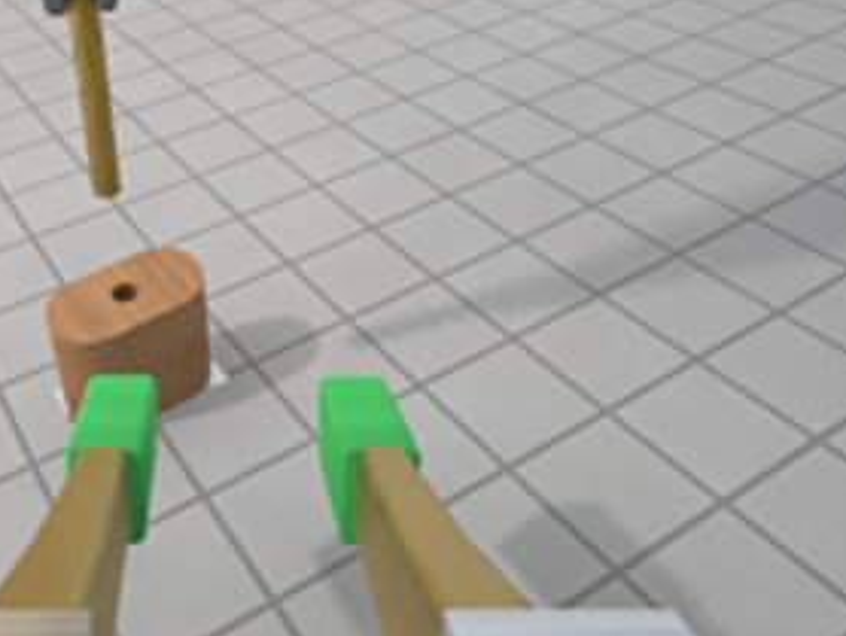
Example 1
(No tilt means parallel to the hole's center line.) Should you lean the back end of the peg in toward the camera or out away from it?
toward

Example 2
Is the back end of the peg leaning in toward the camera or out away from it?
away

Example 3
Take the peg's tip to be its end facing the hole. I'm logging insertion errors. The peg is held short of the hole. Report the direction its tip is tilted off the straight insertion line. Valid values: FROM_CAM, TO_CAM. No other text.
TO_CAM

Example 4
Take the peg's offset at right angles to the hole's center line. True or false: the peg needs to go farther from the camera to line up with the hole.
True

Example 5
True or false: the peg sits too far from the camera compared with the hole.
False
